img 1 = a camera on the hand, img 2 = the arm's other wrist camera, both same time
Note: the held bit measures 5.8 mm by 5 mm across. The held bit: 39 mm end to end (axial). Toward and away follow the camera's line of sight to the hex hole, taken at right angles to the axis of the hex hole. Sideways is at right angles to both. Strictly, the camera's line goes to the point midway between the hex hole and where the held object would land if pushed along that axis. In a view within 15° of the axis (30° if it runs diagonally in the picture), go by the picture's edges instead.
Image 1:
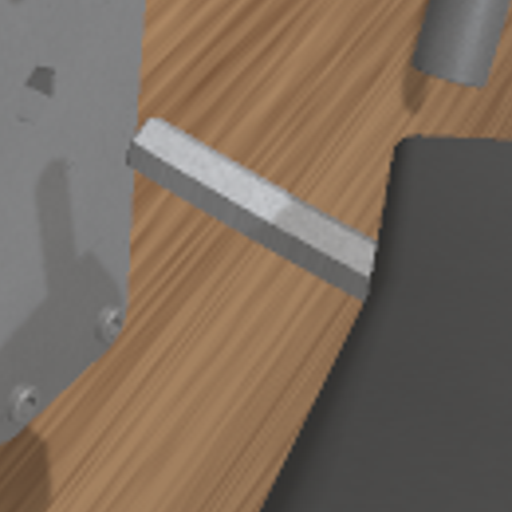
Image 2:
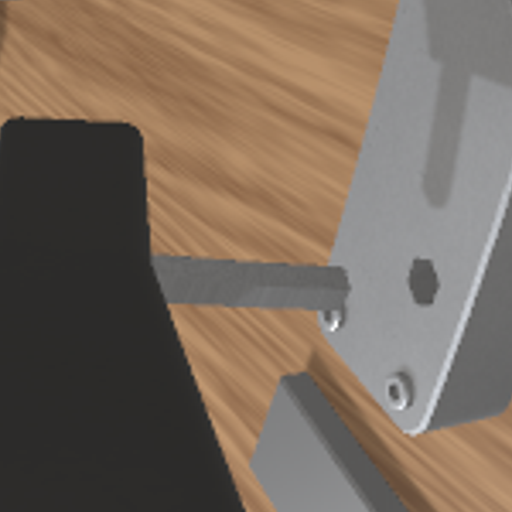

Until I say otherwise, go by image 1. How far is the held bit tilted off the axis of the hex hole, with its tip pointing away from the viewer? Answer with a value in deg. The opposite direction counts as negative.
-6
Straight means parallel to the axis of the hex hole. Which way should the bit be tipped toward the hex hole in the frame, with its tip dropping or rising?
dropping
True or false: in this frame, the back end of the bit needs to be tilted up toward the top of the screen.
True
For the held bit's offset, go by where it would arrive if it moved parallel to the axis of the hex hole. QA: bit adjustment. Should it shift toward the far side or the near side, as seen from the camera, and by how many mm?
Near side, 1 mm
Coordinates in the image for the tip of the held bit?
[141, 140]
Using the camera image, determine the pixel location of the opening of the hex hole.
[36, 94]
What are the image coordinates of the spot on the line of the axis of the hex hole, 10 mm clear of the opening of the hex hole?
[122, 132]
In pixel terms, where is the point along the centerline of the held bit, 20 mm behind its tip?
[326, 247]
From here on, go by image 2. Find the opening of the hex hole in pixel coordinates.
[423, 282]
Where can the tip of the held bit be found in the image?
[337, 288]
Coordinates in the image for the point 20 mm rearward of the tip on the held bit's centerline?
[185, 280]
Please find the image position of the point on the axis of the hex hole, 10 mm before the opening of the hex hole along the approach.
[351, 292]
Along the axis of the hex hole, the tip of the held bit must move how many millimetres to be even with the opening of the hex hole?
12 mm
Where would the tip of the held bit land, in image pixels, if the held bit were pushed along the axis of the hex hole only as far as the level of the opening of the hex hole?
[421, 276]
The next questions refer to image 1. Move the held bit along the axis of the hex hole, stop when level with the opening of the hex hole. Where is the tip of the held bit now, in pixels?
[39, 96]
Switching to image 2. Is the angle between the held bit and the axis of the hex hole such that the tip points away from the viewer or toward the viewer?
away
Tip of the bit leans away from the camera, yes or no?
Yes
